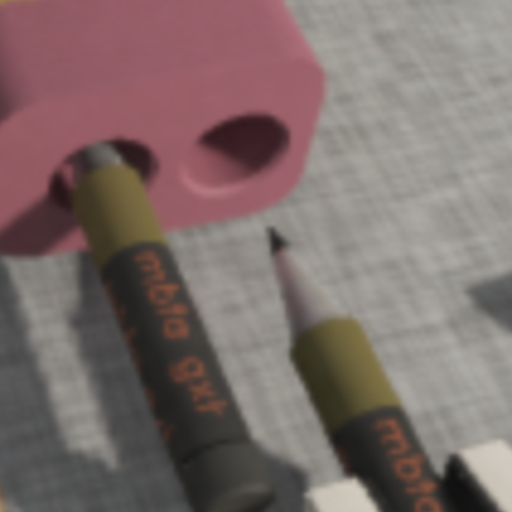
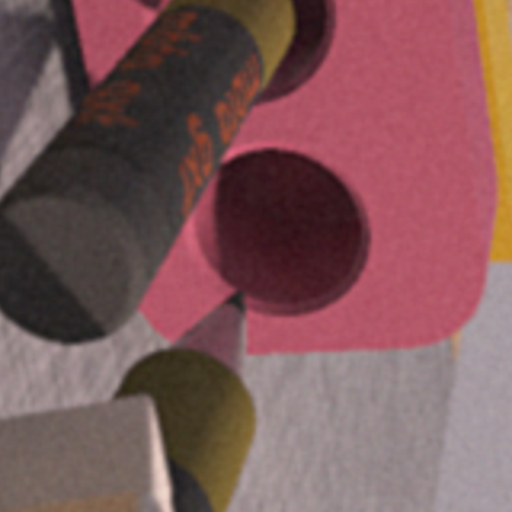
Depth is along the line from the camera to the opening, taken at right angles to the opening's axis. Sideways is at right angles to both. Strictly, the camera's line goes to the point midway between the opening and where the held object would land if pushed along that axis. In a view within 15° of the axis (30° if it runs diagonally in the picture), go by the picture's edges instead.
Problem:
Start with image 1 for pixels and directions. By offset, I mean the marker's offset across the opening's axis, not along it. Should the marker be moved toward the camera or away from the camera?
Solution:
toward the camera
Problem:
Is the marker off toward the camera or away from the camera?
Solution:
away from the camera
